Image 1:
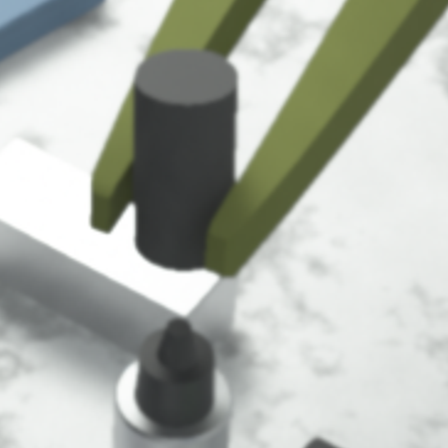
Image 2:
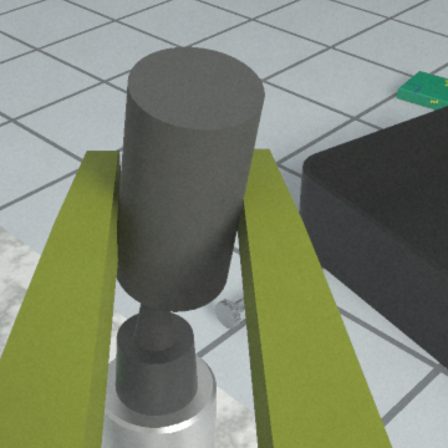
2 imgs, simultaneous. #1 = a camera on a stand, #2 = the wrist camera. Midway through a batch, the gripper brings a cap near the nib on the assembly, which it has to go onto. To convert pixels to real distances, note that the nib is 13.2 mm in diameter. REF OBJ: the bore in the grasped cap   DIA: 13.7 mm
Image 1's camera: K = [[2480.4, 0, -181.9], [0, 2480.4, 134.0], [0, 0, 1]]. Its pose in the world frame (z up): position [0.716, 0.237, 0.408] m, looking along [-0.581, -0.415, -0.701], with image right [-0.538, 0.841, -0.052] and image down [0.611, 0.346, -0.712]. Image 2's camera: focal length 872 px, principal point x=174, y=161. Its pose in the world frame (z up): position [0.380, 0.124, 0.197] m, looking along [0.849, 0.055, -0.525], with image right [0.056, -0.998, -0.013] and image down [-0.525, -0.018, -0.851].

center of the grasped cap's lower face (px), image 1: x=182, y=244
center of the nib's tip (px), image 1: x=179, y=326
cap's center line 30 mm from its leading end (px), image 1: x=186, y=80
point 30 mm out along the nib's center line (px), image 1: x=189, y=193
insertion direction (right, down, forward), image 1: [0.05, 0.71, 0.70]
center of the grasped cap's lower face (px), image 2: x=171, y=268
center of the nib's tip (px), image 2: x=154, y=302
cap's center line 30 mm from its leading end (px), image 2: x=195, y=91
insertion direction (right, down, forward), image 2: [0.01, 0.85, 0.53]
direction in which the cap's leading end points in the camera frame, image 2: [-0.10, 0.75, 0.66]
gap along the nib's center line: 11.5 mm
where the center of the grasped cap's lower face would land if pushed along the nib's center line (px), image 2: x=172, y=331
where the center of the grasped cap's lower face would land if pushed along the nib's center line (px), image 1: x=179, y=293

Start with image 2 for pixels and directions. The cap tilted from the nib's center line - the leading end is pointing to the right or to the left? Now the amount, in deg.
left, 6°

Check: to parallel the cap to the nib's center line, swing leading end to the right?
yes

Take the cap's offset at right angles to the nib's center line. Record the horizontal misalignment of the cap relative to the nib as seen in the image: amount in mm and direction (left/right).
2.6 mm right

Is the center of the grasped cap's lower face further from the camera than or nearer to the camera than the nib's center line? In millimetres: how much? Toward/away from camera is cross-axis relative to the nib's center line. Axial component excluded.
nearer, 6.4 mm

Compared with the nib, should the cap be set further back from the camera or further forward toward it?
Further back

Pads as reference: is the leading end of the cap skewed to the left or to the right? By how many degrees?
left, 6°

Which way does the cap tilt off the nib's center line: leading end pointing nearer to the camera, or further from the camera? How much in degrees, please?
further, 10°

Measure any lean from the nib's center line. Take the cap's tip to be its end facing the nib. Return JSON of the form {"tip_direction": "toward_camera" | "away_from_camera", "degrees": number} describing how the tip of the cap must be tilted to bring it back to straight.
{"tip_direction": "toward_camera", "degrees": 10}
